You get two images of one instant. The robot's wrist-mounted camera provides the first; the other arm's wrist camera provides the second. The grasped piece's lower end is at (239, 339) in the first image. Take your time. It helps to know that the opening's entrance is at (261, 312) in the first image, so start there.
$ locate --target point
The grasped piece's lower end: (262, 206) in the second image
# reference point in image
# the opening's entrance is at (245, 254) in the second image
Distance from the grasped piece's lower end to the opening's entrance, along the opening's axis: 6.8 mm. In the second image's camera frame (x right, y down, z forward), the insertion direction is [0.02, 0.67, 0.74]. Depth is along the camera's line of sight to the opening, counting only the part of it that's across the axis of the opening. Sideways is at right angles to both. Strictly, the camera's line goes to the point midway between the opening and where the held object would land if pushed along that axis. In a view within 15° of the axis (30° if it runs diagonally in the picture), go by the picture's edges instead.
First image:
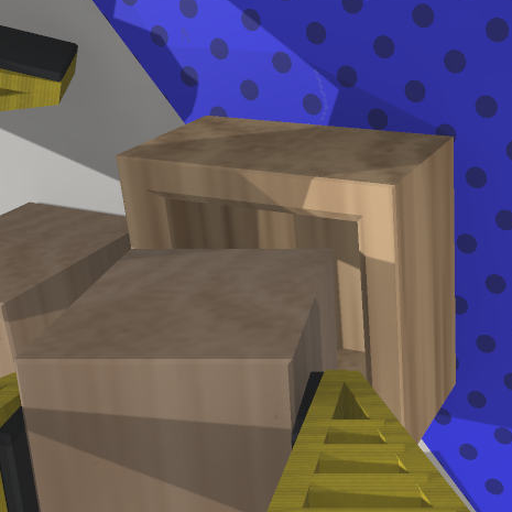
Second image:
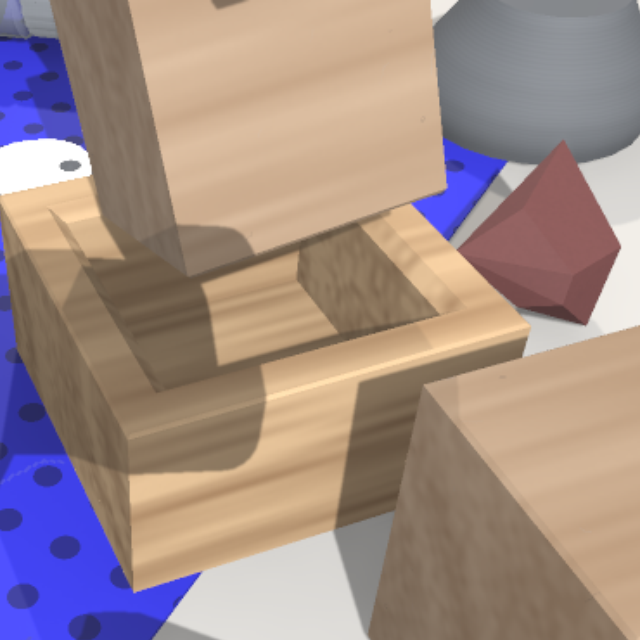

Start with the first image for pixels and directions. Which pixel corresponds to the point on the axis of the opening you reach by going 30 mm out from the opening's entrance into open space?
(152, 406)
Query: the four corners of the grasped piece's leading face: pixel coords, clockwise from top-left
(135, 250), (330, 250), (337, 423), (154, 423)
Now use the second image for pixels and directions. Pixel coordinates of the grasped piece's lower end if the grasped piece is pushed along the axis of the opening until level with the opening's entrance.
(258, 252)
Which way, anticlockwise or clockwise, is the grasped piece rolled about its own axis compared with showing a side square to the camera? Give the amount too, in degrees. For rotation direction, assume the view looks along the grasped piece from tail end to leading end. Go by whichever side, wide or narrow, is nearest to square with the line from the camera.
21 degrees anticlockwise
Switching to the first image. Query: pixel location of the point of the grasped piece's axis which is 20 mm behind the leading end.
(209, 397)
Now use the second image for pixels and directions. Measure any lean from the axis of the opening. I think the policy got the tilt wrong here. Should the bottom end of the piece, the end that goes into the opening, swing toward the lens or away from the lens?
away
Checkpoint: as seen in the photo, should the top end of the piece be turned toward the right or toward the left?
right
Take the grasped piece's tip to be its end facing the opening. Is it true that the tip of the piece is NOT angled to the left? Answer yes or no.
yes
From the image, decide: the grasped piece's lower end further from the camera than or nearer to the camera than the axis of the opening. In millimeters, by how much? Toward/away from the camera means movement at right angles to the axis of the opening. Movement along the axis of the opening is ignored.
0 mm
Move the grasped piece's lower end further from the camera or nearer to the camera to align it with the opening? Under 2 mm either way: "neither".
neither
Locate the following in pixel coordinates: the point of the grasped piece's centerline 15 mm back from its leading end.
(240, 81)
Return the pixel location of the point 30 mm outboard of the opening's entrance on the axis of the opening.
(259, 21)
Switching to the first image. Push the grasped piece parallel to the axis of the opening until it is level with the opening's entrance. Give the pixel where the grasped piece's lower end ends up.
(260, 321)
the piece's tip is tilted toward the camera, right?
no
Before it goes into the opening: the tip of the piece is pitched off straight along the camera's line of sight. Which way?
Away from the lens
